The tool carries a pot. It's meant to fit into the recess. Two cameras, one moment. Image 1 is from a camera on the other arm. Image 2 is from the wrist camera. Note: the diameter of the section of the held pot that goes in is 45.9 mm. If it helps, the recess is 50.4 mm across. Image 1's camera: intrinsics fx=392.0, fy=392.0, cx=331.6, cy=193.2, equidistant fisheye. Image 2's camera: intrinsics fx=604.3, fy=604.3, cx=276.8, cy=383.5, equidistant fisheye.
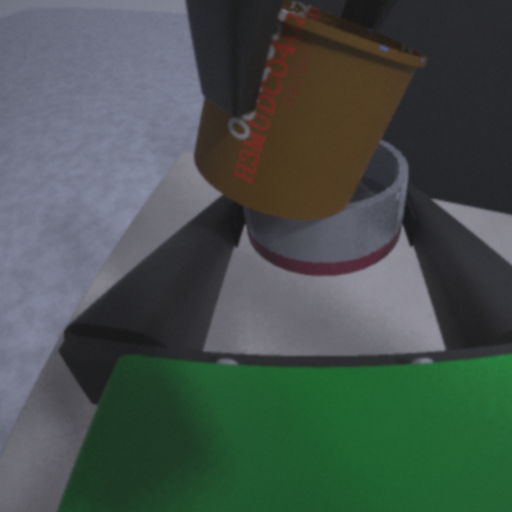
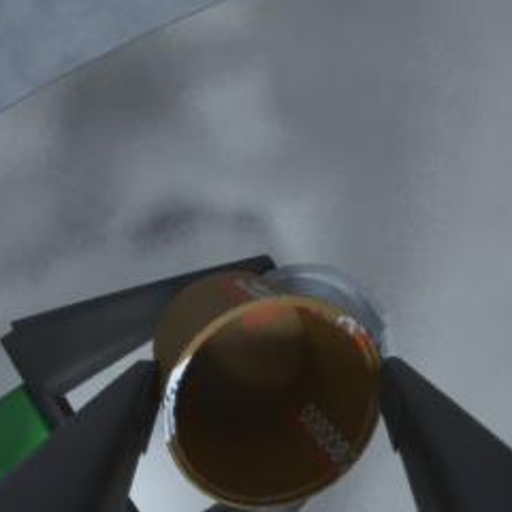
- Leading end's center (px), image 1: [274, 169]
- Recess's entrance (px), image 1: [323, 162]
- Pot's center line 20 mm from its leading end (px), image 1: [296, 104]
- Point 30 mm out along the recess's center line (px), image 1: [322, 74]
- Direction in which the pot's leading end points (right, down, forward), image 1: [-0.35, 0.82, 0.46]
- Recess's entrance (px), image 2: [307, 355]
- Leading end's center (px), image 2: [231, 349]
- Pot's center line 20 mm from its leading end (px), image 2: [250, 373]
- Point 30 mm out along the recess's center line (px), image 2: [324, 361]
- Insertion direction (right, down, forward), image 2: [-0.09, -0.10, 0.99]
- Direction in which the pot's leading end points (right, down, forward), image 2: [-0.31, -0.36, 0.88]
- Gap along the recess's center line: 8.2 mm
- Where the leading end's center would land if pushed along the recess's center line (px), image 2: [230, 348]
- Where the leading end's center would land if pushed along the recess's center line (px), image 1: [276, 193]
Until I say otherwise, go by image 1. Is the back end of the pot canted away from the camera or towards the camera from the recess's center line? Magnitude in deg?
2° away
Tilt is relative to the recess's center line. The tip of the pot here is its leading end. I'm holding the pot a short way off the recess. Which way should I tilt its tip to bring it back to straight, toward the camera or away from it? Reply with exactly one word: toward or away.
away
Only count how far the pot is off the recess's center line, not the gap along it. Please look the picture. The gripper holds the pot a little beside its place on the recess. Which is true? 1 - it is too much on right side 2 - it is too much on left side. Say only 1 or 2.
2
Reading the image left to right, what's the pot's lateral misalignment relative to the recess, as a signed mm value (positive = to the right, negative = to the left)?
-15.1 mm
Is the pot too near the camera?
Yes
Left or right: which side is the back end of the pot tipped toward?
Right
